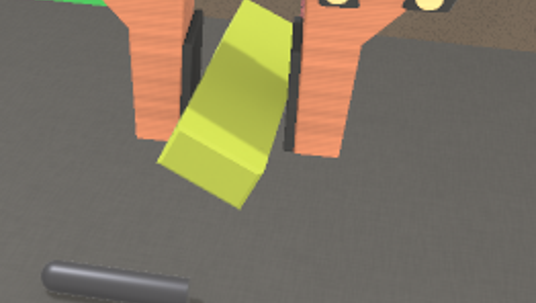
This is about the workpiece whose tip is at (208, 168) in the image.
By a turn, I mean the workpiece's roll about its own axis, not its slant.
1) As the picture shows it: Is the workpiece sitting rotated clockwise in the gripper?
Yes
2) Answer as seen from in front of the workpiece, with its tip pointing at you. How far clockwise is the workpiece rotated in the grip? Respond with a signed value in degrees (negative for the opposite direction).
24.5
